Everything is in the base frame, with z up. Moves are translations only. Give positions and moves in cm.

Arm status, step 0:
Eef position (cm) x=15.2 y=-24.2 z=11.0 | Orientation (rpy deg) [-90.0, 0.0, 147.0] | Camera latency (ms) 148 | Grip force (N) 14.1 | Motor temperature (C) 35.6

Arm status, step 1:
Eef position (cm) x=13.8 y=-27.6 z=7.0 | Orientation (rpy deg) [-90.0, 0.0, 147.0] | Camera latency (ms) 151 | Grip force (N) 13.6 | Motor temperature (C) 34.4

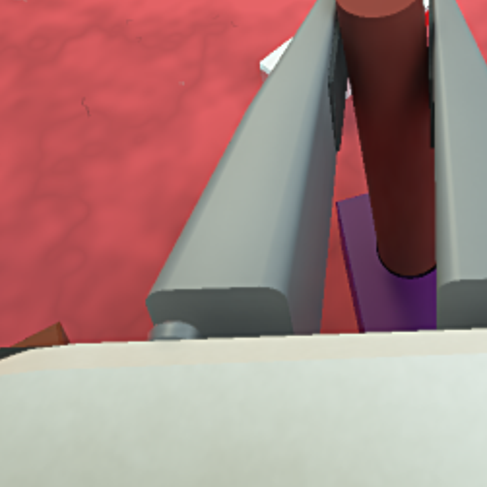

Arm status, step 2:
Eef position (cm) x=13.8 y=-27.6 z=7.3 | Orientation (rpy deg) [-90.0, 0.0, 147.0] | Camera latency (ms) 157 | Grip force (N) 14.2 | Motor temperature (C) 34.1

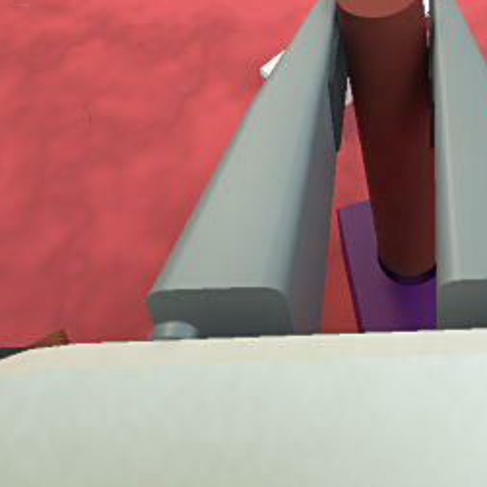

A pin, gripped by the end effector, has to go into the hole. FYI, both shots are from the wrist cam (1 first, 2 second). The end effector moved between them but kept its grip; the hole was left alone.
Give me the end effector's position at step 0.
x=15.2 y=-24.2 z=11.0
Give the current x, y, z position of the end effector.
x=13.8 y=-27.6 z=7.3
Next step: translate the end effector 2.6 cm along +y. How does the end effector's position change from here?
x=0.0 y=2.6 z=0.0
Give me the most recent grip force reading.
14.2 N
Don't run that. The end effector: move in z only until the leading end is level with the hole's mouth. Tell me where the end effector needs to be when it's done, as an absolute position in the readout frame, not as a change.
x=13.8 y=-27.6 z=7.0
